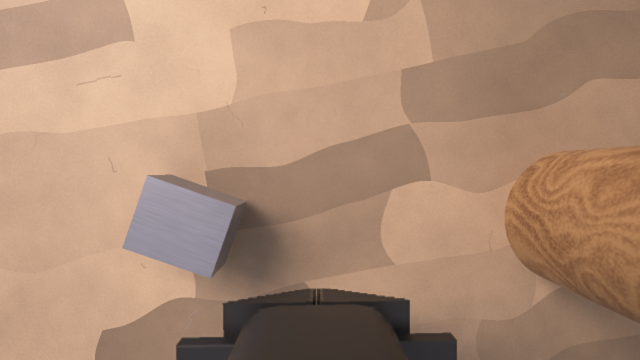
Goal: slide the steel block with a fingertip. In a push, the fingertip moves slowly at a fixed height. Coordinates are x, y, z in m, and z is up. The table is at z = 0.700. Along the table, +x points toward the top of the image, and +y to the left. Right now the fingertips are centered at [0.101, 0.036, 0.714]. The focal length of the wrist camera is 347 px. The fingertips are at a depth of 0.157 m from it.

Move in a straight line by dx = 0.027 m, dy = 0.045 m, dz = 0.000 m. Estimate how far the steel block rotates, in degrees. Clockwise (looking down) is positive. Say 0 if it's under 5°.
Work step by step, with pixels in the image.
The push goes from [316, 298] to [216, 240].
In the image, it goes mostly left.
The center of mass is at [189, 222].
The push's line passes through the center of mass.
Pushing left, through the center of mass, slides it with almost no turn.
Answer: 0

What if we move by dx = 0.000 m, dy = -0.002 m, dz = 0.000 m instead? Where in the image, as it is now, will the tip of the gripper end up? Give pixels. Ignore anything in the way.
[321, 298]
